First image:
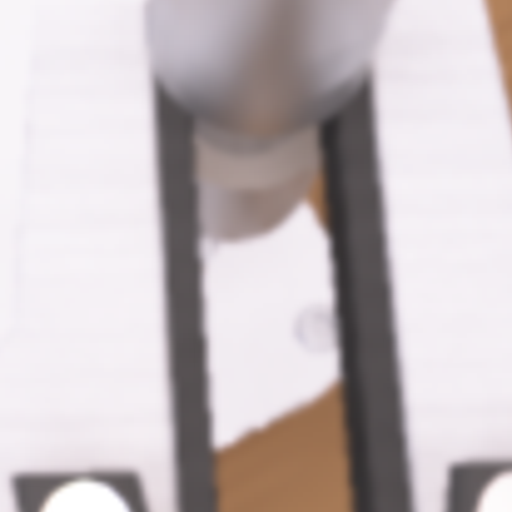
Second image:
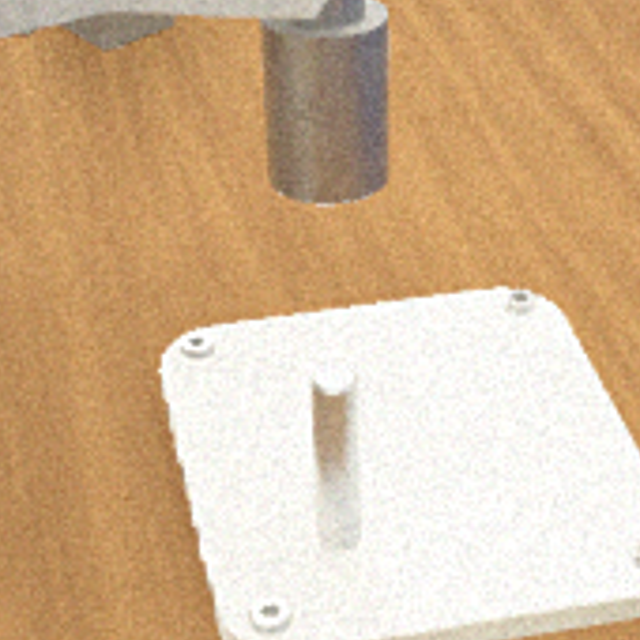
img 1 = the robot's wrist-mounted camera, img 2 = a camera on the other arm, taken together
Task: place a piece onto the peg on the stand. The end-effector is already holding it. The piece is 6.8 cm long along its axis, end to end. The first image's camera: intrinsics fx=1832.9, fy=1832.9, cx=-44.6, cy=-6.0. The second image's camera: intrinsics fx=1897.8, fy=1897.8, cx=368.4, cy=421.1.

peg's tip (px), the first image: (190, 235)
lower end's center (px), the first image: (228, 160)
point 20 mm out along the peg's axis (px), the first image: (218, 178)
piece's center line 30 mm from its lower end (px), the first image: (255, 39)
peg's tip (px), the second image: (334, 376)
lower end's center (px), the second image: (328, 178)
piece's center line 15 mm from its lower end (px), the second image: (325, 40)
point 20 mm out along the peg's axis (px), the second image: (330, 221)
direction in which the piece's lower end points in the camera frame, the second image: [0.01, 0.84, 0.54]
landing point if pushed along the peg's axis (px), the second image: (334, 376)
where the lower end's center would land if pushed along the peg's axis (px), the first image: (191, 235)
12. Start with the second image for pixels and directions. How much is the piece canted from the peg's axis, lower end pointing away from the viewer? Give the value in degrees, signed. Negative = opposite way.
-4.5
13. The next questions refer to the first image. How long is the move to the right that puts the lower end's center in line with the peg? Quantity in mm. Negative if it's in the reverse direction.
-0.1
